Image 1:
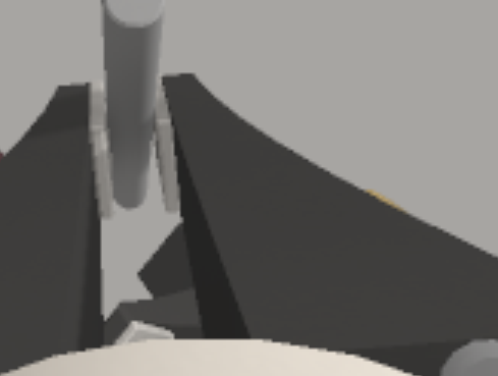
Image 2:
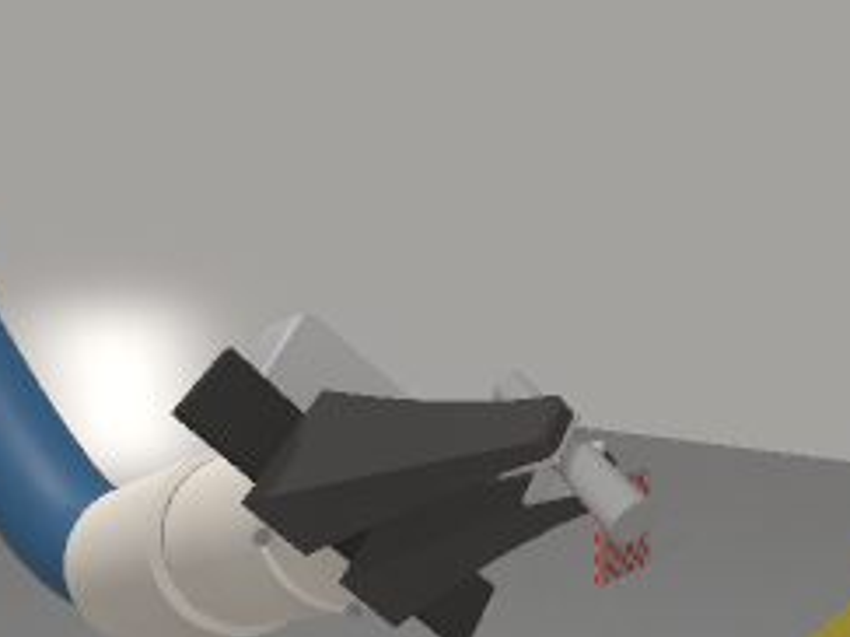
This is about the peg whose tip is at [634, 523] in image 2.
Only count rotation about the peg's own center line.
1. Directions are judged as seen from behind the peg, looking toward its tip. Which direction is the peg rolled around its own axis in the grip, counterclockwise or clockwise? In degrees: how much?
Counterclockwise, 3°
